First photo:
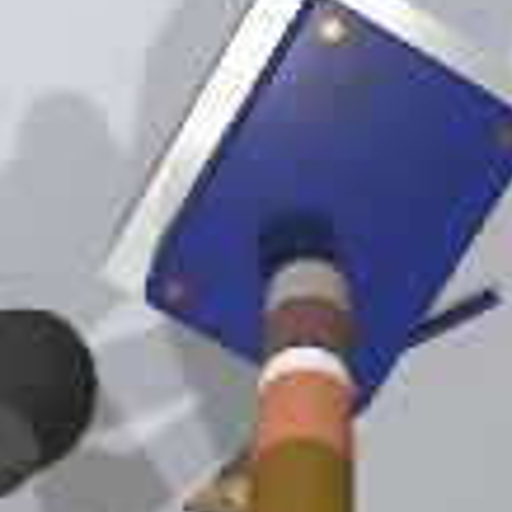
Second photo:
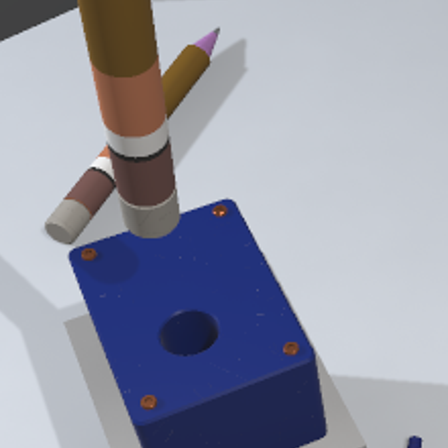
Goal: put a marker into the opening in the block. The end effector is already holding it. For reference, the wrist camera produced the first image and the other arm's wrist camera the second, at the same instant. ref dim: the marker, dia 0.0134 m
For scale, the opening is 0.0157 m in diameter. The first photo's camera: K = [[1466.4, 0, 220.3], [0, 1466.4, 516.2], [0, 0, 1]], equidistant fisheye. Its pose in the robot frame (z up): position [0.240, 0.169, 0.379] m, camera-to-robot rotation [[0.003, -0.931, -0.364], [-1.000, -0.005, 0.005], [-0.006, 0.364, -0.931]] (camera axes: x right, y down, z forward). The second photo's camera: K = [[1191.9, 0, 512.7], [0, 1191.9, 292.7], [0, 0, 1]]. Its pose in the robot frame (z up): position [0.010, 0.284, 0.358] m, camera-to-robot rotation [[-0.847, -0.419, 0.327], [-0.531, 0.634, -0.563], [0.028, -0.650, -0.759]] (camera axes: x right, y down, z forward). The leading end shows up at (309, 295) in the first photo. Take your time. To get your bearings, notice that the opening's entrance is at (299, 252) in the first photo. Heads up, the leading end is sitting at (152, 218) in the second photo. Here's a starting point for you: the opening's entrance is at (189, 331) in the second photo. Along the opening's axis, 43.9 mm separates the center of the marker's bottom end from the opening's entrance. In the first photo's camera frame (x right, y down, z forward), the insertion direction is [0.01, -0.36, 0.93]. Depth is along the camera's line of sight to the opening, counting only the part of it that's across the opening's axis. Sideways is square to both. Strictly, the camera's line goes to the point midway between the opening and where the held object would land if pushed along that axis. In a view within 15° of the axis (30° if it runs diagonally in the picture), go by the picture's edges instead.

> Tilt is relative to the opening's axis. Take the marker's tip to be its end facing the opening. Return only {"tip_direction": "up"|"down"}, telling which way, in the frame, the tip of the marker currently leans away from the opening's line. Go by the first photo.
{"tip_direction": "up"}

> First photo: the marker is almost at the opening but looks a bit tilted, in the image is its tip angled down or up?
its tip is angled up.

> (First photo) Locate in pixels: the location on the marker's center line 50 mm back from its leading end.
(303, 448)

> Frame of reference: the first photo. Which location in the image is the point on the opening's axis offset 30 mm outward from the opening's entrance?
(307, 285)

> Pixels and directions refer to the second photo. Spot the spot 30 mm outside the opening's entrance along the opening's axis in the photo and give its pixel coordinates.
(168, 257)

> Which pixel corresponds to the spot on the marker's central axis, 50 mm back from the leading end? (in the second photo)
(128, 81)

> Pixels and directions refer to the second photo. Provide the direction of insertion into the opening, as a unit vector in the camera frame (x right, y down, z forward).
[-0.03, 0.65, 0.76]

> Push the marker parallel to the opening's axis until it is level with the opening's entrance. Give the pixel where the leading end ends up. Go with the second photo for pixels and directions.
(184, 330)

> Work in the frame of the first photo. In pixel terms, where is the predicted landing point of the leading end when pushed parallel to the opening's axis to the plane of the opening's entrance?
(297, 245)

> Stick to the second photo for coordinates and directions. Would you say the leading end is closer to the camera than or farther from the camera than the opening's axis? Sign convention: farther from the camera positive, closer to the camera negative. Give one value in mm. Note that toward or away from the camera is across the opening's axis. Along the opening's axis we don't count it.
0.8
